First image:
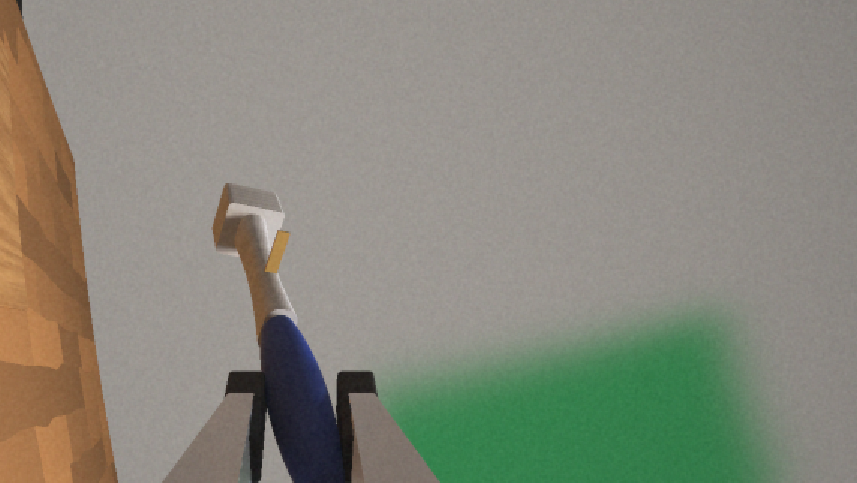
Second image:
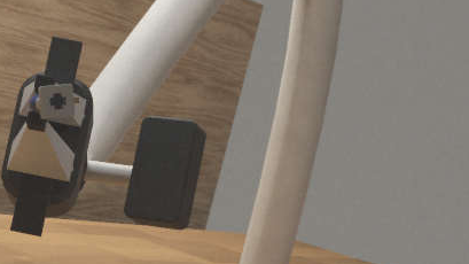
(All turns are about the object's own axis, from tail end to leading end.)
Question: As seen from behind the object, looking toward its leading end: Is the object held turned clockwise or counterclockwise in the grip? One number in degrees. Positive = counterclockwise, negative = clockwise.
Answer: -18.2
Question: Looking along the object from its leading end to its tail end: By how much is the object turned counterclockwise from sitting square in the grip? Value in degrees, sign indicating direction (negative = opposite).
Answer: 18.2
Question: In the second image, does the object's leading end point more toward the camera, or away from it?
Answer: Toward
